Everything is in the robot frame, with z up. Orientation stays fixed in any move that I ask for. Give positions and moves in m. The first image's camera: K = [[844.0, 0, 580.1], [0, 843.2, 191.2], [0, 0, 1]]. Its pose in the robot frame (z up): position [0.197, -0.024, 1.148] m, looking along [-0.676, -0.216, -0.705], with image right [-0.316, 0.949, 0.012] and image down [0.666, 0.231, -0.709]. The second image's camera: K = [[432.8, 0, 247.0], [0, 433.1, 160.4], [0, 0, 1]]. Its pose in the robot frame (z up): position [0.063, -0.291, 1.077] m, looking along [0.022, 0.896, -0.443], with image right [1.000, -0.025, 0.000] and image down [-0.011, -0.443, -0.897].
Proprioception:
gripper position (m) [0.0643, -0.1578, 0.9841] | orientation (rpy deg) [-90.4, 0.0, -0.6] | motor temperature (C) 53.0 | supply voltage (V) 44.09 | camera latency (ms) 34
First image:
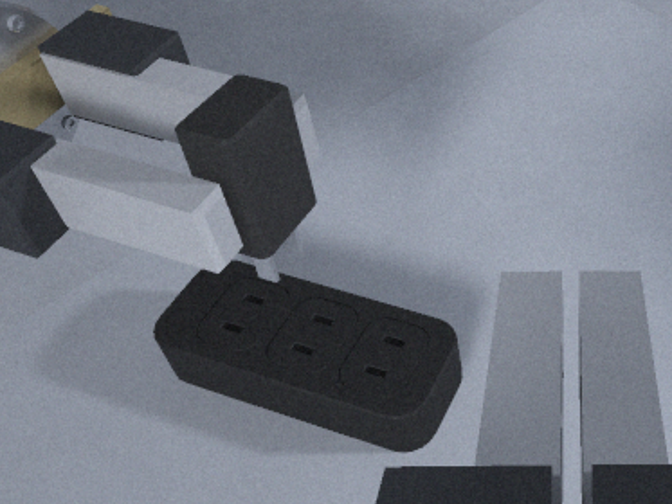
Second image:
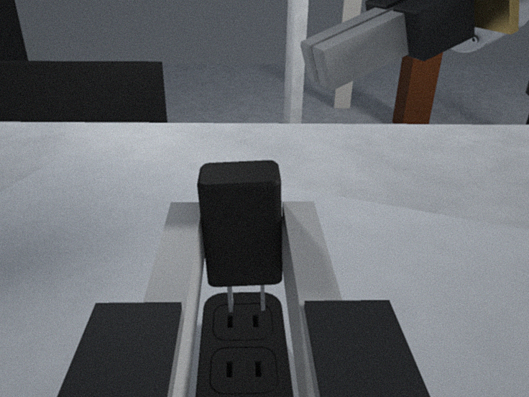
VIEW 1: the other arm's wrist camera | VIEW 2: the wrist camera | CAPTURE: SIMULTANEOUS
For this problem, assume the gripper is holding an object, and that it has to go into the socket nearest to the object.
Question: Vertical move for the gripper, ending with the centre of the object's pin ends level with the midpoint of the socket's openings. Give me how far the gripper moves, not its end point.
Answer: [0.0000, 0.0000, -0.0377]

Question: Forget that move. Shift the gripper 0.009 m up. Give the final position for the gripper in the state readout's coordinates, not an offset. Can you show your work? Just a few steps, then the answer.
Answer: Now at [0.0643, -0.1578, 0.9841]
Move by [0.0000, 0.0000, 0.0090]
x: 0.0643 + 0.0000 = 0.0643
y: -0.1578 + 0.0000 = -0.1578
z: 0.9841 + 0.0090 = 0.9931
Final answer: [0.0643, -0.1578, 0.9931]
